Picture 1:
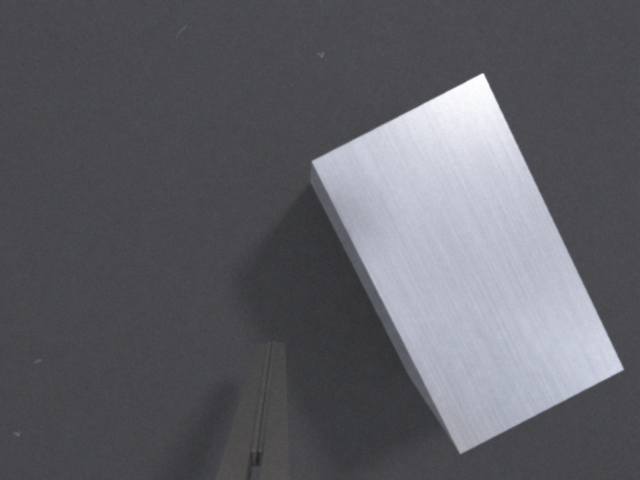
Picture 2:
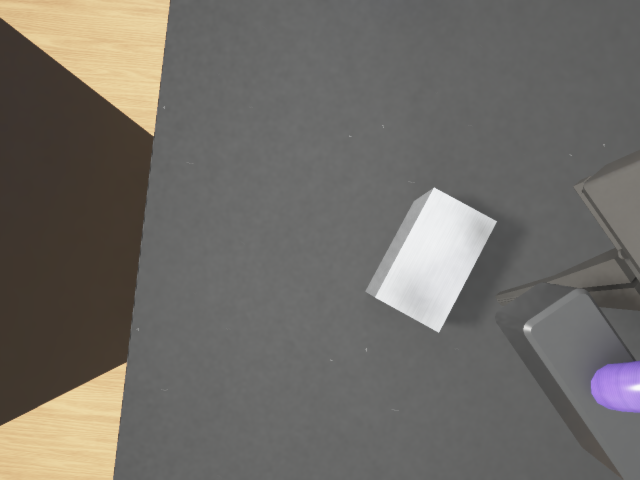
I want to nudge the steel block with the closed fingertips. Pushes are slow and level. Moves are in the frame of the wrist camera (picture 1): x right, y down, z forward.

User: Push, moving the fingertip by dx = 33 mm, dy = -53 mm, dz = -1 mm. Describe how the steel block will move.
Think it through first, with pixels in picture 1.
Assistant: The push goes from (271, 348) to (380, 171).
In picture 1, it goes mostly up.
The center of mass is at (438, 258). Projected to the push's height, it's at (443, 259).
The push's line passes left of the center of mass.
Pushing up, left of the center of mass, turns it clockwise.
Answer: It slides, and turns clockwise by about 25° (seen from above).
